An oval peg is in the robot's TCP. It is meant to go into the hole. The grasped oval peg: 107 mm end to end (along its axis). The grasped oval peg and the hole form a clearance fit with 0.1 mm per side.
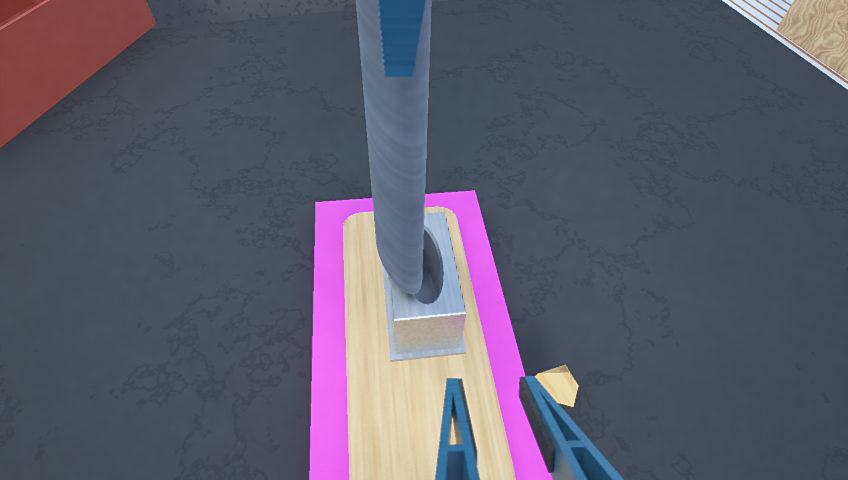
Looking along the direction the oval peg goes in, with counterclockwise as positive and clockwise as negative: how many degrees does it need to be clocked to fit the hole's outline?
-14°

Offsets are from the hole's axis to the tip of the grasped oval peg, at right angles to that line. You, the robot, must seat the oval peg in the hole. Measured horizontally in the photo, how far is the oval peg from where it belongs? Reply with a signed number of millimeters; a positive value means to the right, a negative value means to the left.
-8.6 mm

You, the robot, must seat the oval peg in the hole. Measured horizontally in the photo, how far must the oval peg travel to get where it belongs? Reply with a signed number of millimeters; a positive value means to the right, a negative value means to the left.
+8.6 mm

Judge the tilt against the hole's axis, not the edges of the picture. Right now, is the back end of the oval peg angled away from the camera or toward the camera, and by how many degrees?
Away from the camera, 2 degrees

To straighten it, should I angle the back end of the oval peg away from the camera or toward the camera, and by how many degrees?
Toward the camera, 2 degrees
